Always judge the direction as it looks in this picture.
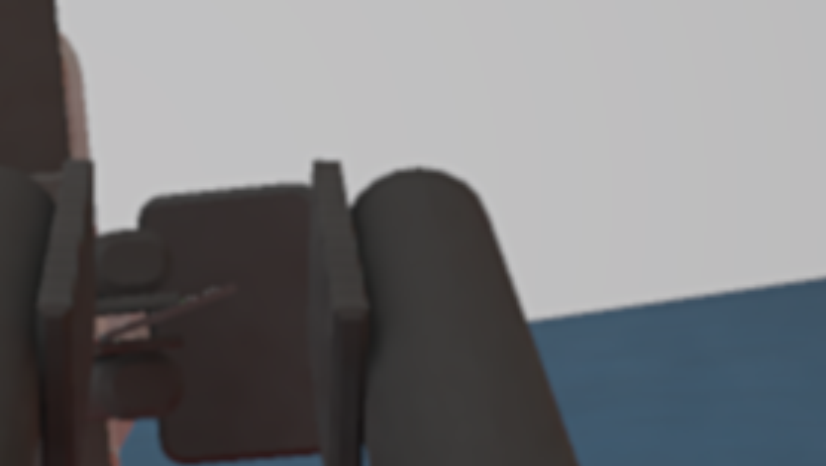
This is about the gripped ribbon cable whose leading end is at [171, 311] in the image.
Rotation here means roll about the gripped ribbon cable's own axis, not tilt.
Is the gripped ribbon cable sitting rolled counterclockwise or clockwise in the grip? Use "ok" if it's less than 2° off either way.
counterclockwise
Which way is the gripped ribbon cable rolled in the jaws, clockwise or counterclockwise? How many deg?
counterclockwise, 16°
